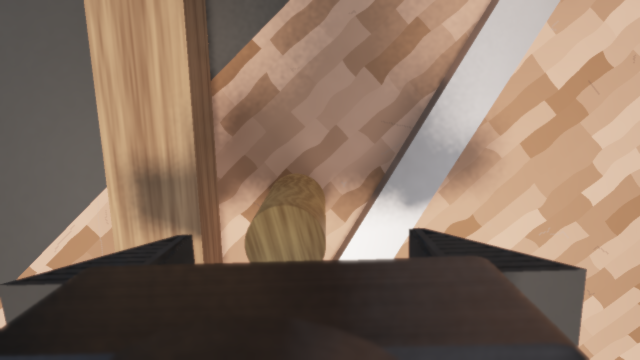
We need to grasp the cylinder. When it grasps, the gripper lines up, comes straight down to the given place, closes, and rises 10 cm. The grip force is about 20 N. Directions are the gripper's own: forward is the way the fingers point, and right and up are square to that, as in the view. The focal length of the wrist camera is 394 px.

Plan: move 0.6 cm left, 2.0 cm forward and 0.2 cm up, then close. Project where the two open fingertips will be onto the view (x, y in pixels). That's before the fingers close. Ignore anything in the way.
(195, 234) and (382, 228)

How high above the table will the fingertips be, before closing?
3.4 cm

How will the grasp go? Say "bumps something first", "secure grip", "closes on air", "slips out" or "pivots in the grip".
secure grip
